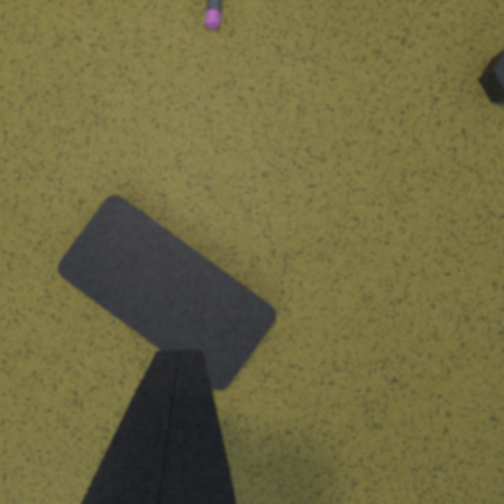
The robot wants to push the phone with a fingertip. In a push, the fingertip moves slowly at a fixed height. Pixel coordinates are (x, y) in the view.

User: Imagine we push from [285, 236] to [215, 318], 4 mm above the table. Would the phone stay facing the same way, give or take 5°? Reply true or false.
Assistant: false
